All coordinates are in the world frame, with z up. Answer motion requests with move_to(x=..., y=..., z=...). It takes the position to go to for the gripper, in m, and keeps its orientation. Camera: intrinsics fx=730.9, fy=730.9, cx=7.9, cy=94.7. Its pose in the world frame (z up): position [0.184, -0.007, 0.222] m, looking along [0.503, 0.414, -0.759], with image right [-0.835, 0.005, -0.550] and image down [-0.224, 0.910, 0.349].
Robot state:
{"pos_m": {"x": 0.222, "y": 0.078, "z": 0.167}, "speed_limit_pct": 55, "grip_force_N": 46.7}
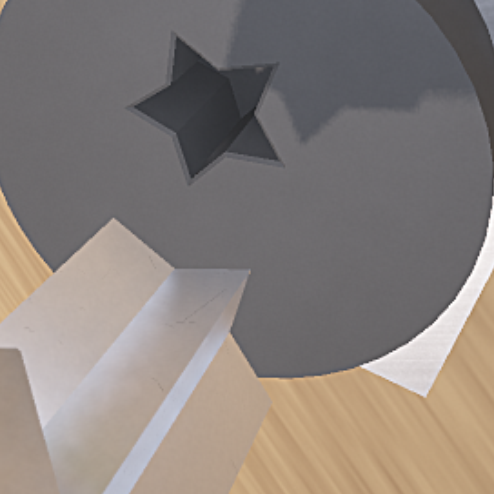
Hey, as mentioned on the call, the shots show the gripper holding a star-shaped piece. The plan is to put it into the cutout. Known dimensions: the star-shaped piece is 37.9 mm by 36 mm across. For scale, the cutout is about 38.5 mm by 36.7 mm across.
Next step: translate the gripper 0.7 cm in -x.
move_to(x=0.215, y=0.078, z=0.167)
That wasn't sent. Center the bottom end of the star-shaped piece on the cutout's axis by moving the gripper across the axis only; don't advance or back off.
move_to(x=0.239, y=0.070, z=0.167)
